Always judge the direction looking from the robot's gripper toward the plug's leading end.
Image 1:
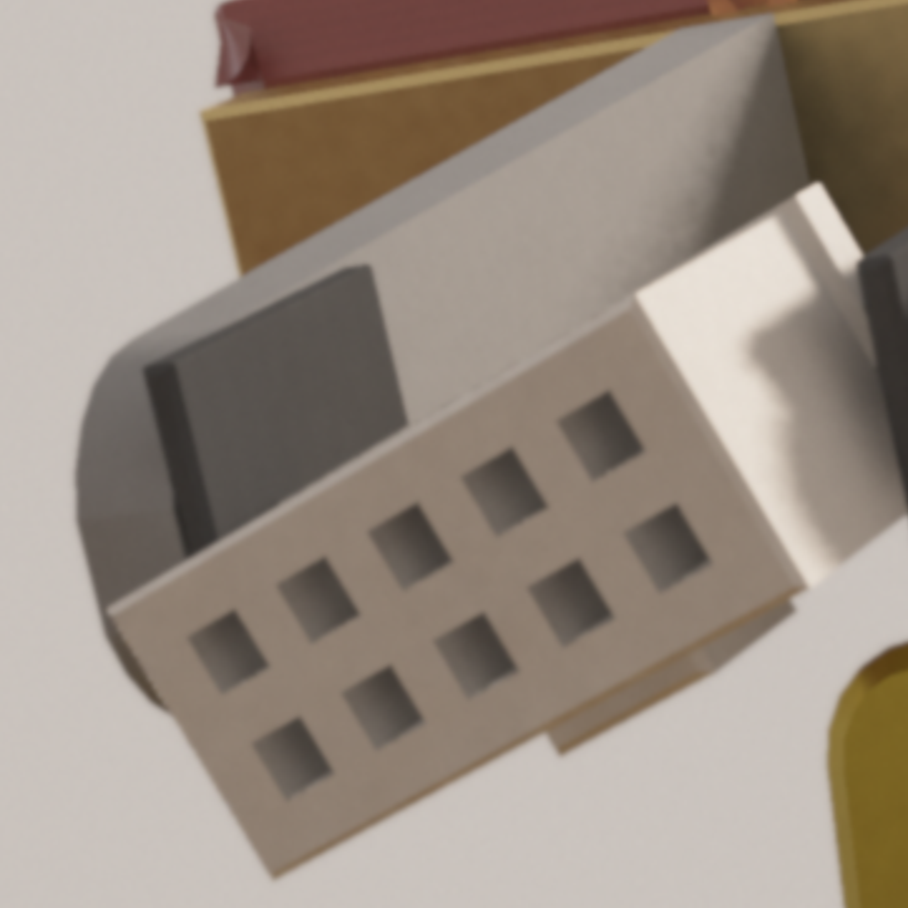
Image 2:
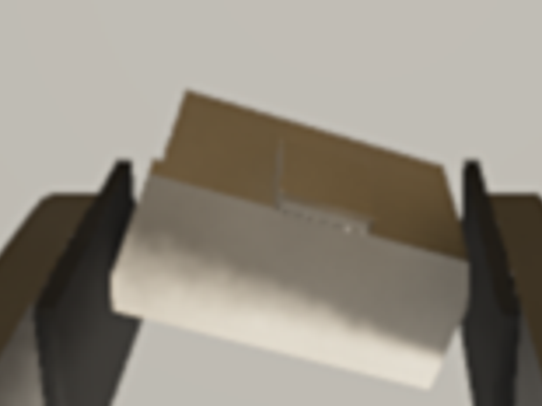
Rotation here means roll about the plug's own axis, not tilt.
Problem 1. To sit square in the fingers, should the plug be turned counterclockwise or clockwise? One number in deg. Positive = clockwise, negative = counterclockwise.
-20
